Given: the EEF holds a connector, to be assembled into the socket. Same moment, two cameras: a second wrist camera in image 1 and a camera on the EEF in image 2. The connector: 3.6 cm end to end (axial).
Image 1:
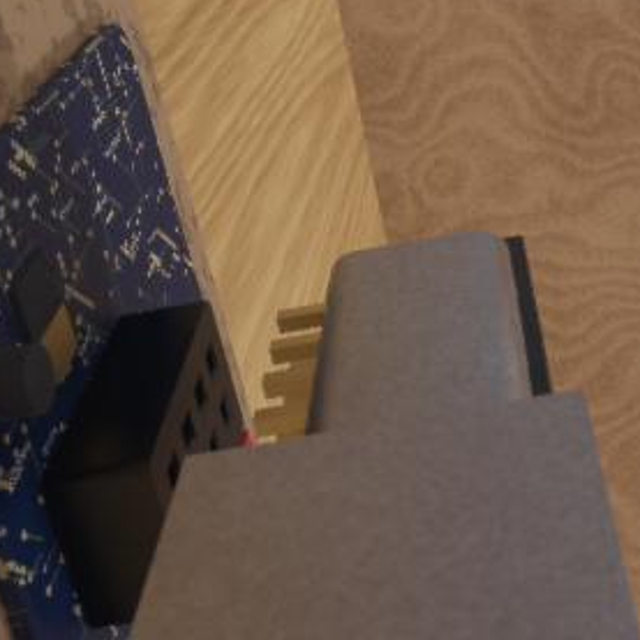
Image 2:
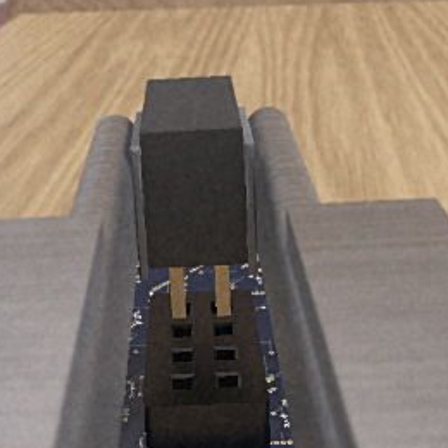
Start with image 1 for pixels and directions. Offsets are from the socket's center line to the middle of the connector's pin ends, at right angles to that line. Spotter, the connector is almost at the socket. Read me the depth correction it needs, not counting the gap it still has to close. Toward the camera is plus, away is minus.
+6.5 mm
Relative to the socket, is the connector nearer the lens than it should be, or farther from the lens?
Farther
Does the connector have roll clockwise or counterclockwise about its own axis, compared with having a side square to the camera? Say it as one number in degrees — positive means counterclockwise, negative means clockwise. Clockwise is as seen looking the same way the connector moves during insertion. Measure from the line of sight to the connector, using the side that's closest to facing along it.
32
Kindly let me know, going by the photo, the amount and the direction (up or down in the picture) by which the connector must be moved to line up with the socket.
Down, 4.2 mm
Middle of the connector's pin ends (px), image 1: (275, 394)
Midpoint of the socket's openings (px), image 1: (203, 441)
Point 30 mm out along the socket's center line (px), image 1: (434, 401)
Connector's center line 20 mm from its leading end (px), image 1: (422, 368)
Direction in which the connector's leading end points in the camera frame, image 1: [-0.98, 0.18, 0.03]
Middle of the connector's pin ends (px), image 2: (199, 280)
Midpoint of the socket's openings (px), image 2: (203, 341)
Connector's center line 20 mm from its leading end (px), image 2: (194, 184)
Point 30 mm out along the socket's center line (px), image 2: (195, 192)
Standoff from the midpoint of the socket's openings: 8.5 mm
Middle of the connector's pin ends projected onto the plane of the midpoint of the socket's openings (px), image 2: (202, 319)
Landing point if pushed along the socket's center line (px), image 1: (213, 405)
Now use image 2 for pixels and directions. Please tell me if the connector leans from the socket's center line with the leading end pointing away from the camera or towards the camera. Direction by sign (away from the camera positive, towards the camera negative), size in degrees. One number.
0
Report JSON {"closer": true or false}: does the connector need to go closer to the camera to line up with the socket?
{"closer": true}
